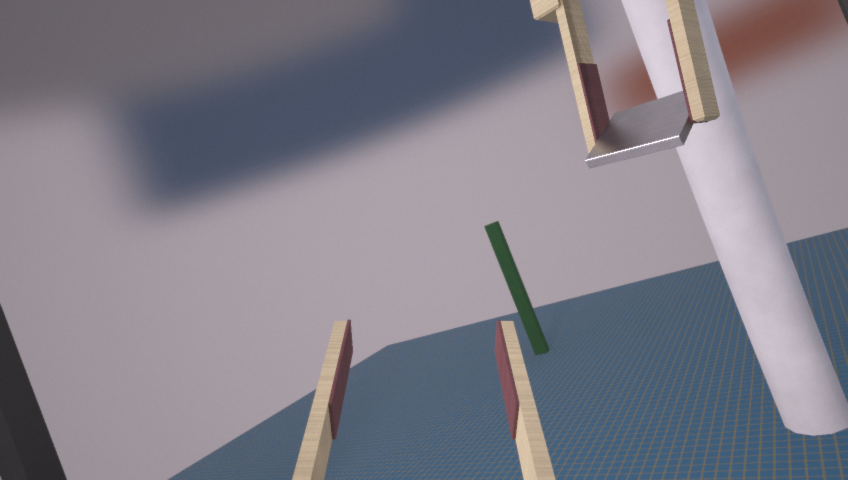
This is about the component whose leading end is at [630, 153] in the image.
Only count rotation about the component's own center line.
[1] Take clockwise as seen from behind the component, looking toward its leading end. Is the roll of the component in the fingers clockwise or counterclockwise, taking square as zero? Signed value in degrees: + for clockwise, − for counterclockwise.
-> -2
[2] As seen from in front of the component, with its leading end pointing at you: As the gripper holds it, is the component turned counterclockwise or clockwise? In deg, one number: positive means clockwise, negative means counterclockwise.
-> +2
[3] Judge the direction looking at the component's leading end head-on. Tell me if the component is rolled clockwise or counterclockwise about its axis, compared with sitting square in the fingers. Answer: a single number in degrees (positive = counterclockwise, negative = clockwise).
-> -2
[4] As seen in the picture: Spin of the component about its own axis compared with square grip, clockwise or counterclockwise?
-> clockwise
